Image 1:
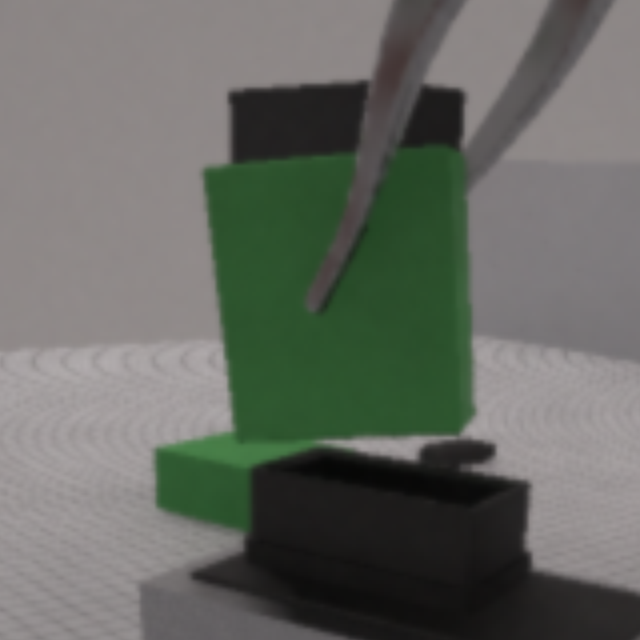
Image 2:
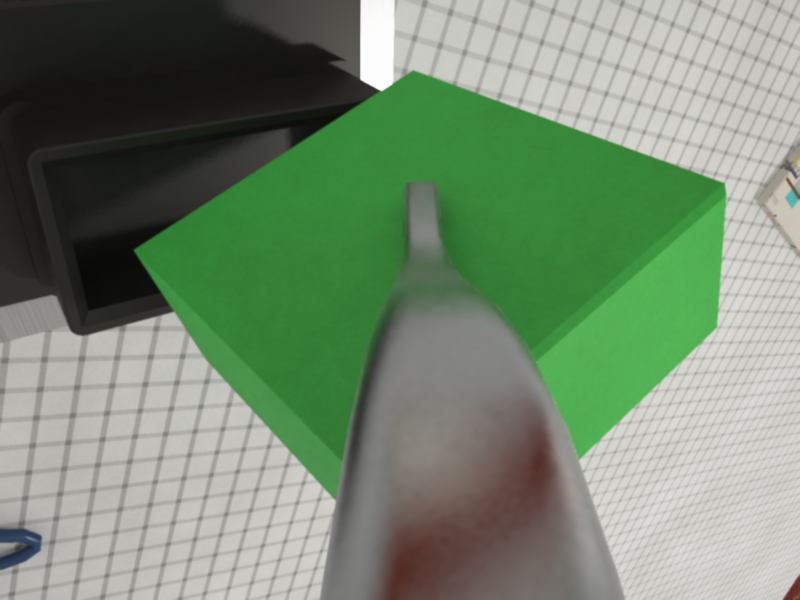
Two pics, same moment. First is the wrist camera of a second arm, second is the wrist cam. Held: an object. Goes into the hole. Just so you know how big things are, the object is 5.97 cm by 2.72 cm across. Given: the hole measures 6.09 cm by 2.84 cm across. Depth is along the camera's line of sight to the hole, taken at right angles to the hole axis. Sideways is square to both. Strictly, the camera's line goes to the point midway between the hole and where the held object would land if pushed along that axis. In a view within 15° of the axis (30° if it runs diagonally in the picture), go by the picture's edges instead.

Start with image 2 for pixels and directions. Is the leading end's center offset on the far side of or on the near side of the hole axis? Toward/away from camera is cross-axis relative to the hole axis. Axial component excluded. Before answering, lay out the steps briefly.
Image 2: leading end at (306, 212), hole at (241, 212)
Image 1: leading end at (358, 431), hole at (389, 474)
Let g be the gap along the axis, d the offset away from image 2's camera, and s the offset downward in image 2
s ≈ -8.5 mm
In image 2 it looks 8.0 mm out along the axis: 0.52 g + 0.85 d + 0.05 s = 8.0
In image 1 it looks 10.9 mm out along the axis: 0.97 g + 0.24 d + 0.03 s = 10.9
Solving: g = 10.7 mm, d = 3.4 mm
So: far side
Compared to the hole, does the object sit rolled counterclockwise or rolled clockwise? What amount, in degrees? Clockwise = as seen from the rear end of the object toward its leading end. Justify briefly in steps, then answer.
Across its leading end, its midline runs from (174, 303) to (422, 133)
Matched to the hole, that would run from (156, 256) to (426, 177)
So it's rolled about 20° counterclockwise
So: counterclockwise, 20°
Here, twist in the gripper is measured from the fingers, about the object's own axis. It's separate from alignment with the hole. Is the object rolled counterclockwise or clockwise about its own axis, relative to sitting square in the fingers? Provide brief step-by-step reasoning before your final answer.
Across its leading end, its midline runs from (174, 303) to (422, 133)
Square in the fingers, that would run from (157, 260) to (427, 173)
So it's rolled about 18° counterclockwise
So: counterclockwise
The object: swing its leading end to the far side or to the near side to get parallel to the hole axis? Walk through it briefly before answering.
If it were straight, the object would be seen about 35° from end-on
It's seen about 39° from end-on
Its rear end leans 39 - 35 = 4° to the far side, so its leading end points to the near side
So: far side
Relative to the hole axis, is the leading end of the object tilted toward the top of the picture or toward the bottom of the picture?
down
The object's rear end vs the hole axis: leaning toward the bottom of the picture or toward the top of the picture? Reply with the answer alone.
up
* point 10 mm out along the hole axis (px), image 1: (391, 436)
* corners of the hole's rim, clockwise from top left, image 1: (266, 466), (325, 448), (514, 482), (466, 504)
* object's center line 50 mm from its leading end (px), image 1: (342, 228)
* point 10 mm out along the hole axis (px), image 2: (261, 233)
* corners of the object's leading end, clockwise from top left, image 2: (139, 248), (407, 75), (435, 184), (205, 350)
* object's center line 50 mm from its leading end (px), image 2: (496, 338)
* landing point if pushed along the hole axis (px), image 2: (283, 191)
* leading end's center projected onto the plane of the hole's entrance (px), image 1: (357, 470)
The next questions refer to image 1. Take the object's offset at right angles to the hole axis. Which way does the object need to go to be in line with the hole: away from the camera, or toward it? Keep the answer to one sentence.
It needs to go toward the camera.
